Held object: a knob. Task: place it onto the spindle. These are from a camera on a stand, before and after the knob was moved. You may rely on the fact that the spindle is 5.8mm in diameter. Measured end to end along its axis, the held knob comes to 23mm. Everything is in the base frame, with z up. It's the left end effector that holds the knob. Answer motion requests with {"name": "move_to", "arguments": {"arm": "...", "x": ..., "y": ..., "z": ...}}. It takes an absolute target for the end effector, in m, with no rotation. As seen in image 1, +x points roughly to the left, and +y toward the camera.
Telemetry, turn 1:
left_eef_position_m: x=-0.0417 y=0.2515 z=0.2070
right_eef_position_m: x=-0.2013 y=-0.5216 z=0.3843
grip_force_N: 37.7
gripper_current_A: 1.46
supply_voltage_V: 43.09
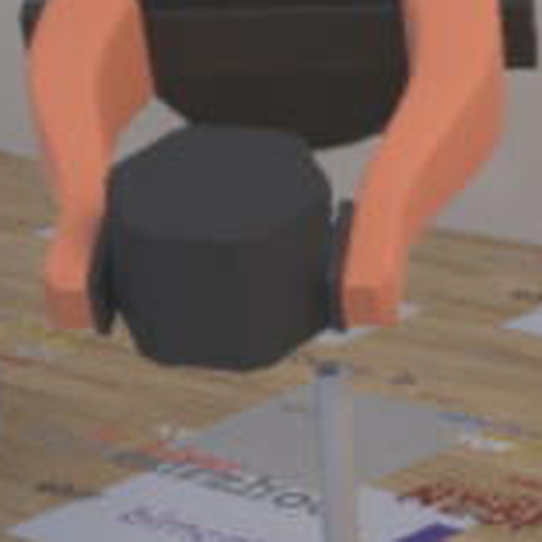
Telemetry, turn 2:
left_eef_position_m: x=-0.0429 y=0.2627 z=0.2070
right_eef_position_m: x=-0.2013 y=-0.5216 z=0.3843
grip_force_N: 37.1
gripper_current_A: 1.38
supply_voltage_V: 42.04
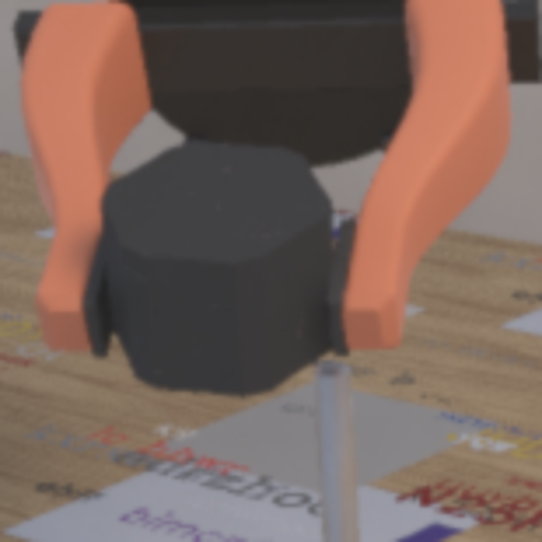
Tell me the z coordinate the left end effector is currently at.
0.2070 m
